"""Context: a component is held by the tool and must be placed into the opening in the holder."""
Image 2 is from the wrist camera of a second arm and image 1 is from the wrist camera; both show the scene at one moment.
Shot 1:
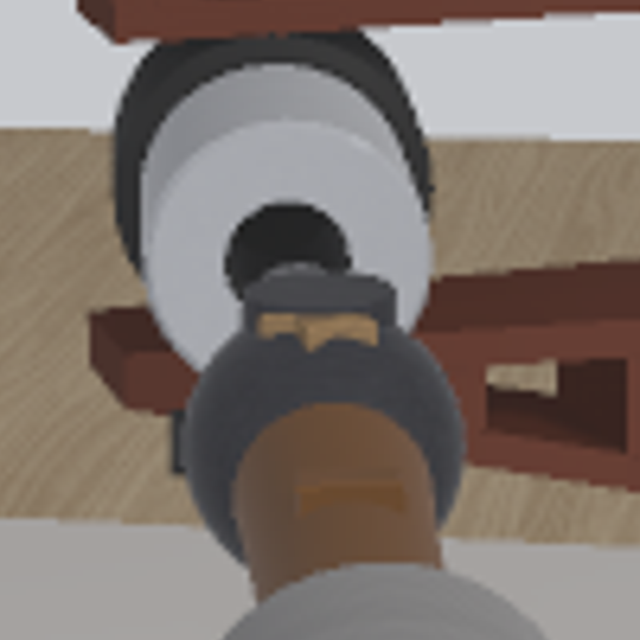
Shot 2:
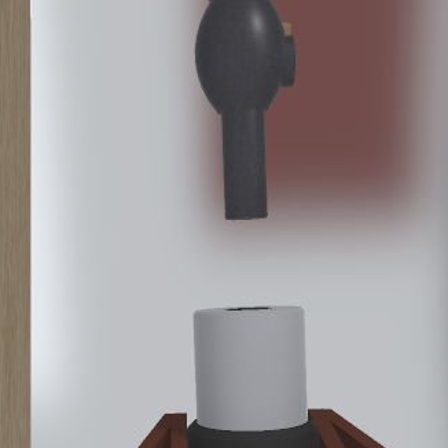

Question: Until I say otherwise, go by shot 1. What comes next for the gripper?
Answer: It's lined up and straight, so slide it straight in.
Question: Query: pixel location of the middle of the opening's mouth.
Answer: (287, 262)
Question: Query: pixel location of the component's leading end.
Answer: (298, 318)
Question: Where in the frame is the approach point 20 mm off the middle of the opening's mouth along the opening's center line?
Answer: (307, 361)
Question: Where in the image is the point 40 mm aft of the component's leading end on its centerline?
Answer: (346, 568)
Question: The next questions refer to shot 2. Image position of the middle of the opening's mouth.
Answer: (248, 308)
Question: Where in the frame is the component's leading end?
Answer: (246, 218)
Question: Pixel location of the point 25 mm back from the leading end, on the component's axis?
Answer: (240, 36)
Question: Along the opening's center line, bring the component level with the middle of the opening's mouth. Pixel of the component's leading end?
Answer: (249, 308)
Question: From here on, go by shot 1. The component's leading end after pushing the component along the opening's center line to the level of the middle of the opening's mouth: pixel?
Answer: (286, 259)
